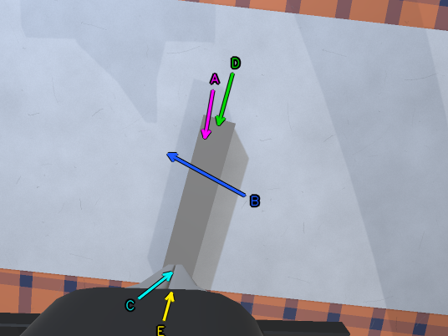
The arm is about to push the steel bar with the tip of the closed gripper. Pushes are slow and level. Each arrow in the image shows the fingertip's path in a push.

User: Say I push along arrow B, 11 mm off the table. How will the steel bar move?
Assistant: It slides, and turns counterclockwise by about 35° (seen from above).

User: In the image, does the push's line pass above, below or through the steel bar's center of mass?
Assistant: Above it
